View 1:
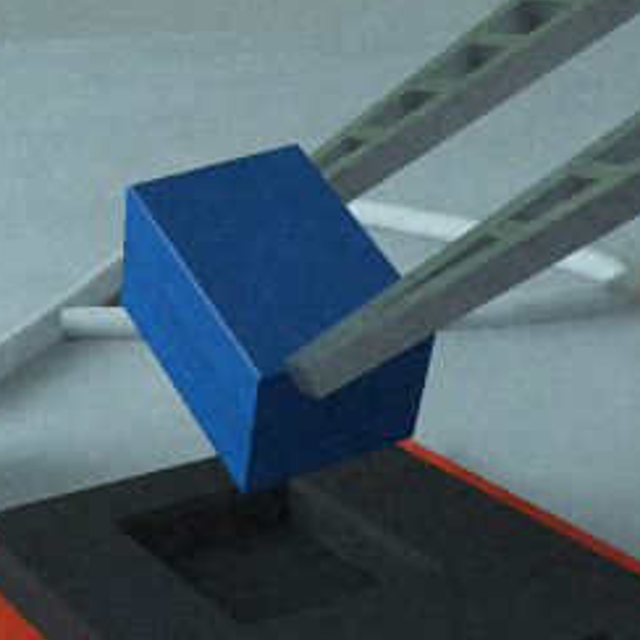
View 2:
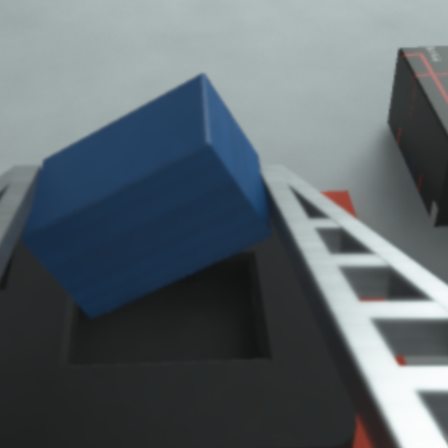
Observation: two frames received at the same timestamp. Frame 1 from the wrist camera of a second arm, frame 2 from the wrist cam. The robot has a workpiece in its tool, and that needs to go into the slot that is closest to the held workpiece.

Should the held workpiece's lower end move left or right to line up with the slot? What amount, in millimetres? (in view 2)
3.7 mm left
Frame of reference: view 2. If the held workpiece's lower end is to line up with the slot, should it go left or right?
left
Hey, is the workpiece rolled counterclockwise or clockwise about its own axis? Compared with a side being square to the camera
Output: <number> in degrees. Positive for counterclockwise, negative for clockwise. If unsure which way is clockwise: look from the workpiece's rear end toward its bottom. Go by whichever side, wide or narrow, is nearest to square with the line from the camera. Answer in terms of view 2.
-22.3
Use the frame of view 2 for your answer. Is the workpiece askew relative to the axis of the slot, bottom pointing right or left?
right
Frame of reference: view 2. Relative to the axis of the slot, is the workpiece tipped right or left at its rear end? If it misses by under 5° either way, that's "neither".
left
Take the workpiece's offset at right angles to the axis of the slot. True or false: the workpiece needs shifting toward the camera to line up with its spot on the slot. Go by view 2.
False
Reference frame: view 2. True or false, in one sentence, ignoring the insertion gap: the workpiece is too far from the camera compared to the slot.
False, it is not too far from the camera.
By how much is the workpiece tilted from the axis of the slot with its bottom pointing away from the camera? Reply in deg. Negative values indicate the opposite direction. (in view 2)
-6.0
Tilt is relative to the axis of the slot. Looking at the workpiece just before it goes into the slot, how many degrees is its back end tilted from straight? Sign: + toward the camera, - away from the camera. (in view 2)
-6.0°
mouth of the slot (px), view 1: (269, 542)
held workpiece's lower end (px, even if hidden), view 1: (263, 371)
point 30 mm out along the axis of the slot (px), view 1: (251, 317)
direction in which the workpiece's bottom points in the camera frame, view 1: [-0.14, 0.69, 0.71]
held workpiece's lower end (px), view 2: (179, 235)
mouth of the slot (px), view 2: (163, 305)
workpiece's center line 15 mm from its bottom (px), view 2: (133, 175)
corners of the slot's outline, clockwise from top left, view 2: (77, 263), (249, 255), (264, 354), (66, 361)
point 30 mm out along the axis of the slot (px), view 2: (155, 188)
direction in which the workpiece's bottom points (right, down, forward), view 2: [0.54, 0.74, 0.41]
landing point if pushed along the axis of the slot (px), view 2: (183, 316)
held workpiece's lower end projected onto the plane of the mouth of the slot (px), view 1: (275, 527)
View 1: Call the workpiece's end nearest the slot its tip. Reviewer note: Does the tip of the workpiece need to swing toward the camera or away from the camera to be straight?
The tip needs to swing 28.2° toward the camera.
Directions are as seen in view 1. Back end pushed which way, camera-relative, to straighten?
Away from the camera.
